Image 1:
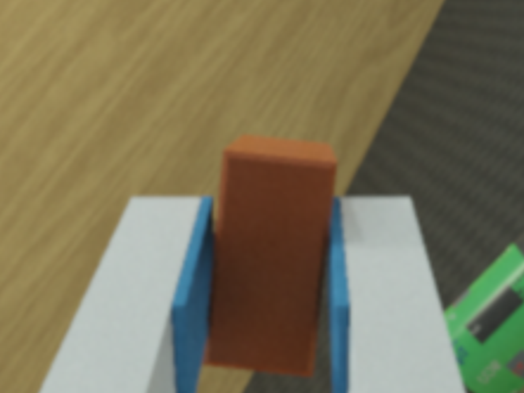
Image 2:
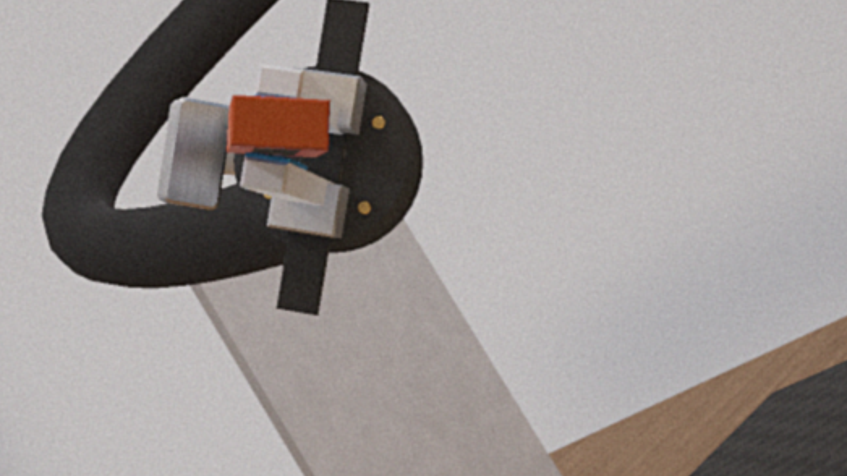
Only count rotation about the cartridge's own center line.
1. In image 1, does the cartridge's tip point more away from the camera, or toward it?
Away
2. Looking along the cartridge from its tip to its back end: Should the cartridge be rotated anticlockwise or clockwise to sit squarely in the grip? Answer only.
Clockwise
